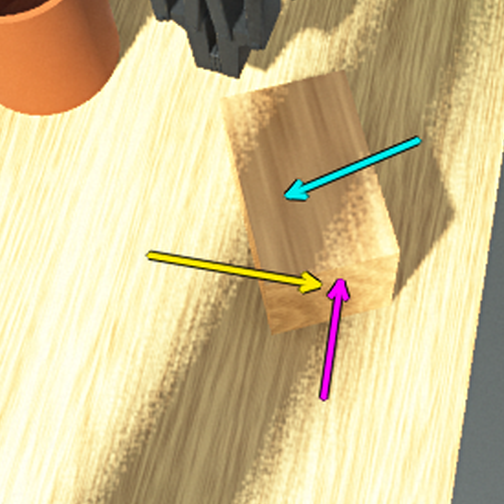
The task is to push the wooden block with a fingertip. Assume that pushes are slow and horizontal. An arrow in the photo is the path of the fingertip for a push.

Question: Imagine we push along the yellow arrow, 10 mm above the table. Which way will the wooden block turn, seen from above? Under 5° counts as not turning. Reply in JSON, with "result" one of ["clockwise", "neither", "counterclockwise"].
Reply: {"result": "counterclockwise"}
